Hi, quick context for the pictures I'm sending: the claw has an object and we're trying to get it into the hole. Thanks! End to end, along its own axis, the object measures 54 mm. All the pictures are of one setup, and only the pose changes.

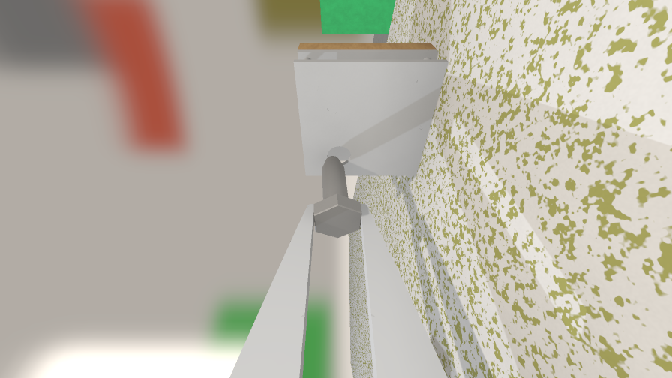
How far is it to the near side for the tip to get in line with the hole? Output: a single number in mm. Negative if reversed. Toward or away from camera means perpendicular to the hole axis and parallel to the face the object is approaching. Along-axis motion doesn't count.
4.0
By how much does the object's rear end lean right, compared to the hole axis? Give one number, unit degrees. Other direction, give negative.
3.7
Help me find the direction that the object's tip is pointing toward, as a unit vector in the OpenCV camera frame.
[-0.06, -0.70, 0.71]

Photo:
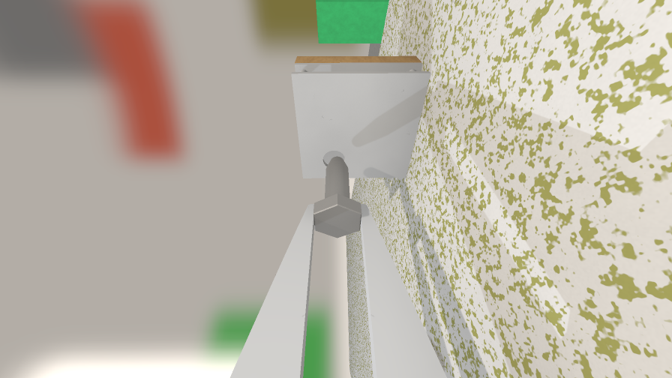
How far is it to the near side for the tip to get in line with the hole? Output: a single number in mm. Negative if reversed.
-4.8
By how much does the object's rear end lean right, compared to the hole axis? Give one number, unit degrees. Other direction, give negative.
-0.7
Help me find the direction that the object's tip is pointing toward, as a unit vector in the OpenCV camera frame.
[0.00, -0.69, 0.72]

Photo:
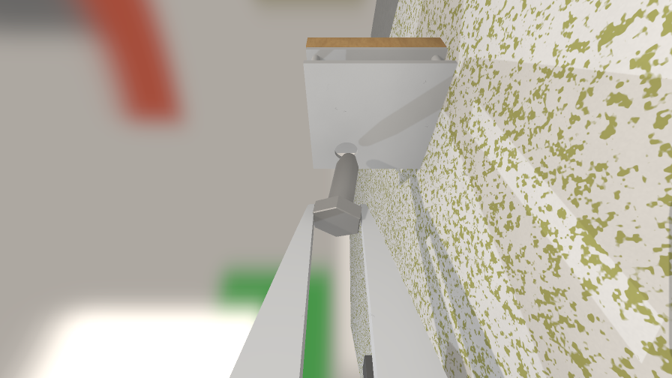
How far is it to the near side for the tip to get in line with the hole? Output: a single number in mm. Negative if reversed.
-0.4
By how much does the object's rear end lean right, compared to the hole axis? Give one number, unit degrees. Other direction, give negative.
-9.4
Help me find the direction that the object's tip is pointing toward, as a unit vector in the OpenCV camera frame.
[0.16, -0.75, 0.65]
